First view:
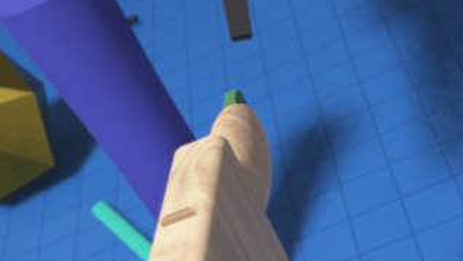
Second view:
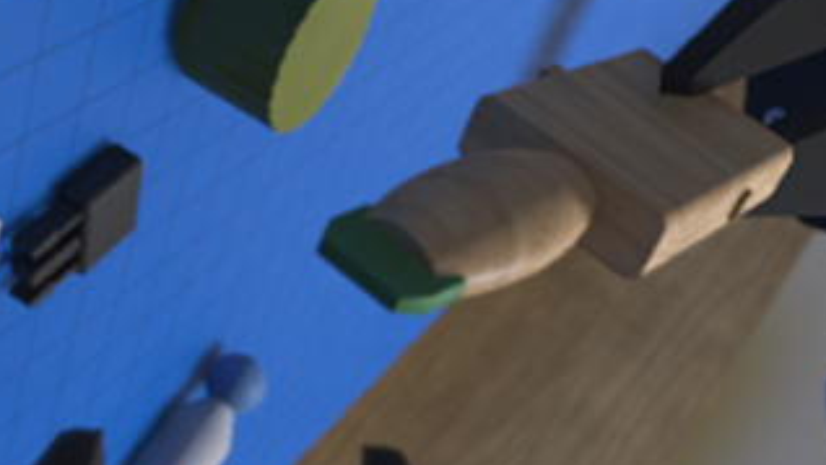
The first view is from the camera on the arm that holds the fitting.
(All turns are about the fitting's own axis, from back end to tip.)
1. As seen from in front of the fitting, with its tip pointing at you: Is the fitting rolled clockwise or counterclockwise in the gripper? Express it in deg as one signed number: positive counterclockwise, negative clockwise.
-27
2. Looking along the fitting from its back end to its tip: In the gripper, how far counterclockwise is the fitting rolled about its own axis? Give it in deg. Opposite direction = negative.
+27
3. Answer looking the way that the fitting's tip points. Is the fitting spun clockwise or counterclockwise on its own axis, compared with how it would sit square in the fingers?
counterclockwise
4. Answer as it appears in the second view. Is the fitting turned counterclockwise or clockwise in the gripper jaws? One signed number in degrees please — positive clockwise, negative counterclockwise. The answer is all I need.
+27
